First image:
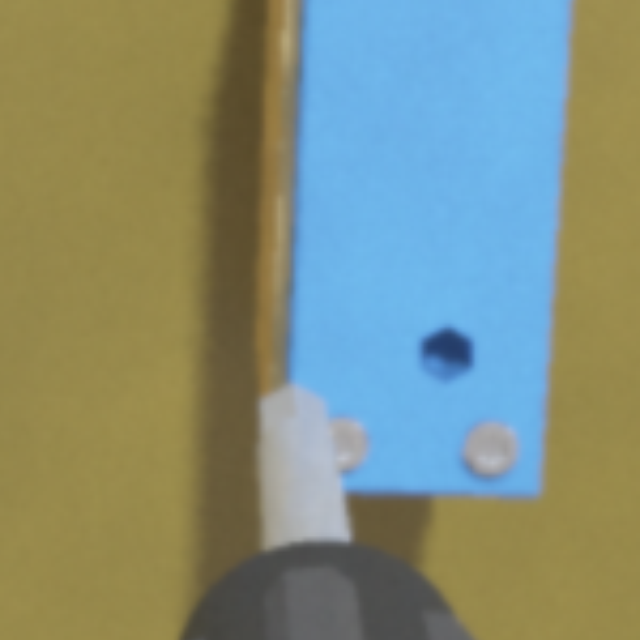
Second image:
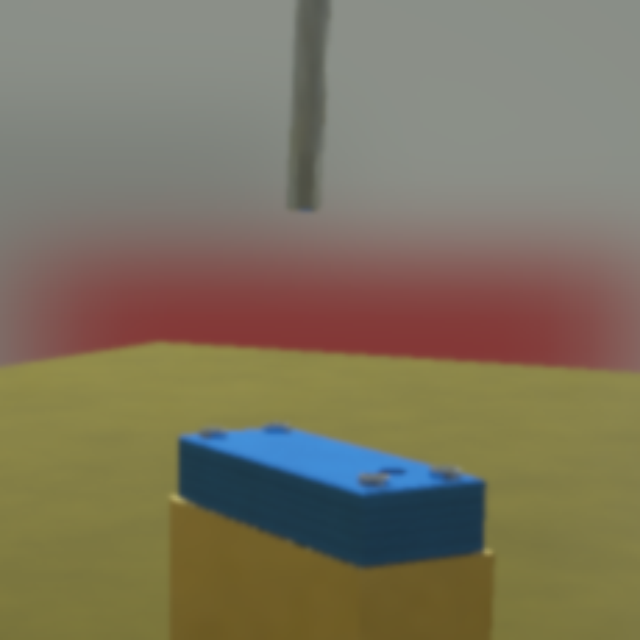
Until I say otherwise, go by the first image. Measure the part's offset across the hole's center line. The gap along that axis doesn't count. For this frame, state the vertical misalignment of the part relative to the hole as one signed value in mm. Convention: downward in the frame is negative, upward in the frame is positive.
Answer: +5 mm
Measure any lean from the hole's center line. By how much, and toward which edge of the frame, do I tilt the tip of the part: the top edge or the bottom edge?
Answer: 4° toward the bottom edge
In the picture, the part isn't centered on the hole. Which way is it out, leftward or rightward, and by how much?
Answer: Leftward, 18 mm
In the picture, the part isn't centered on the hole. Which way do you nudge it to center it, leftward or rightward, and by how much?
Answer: Rightward, 18 mm
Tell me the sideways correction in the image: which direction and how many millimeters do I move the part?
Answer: Right, 18 mm
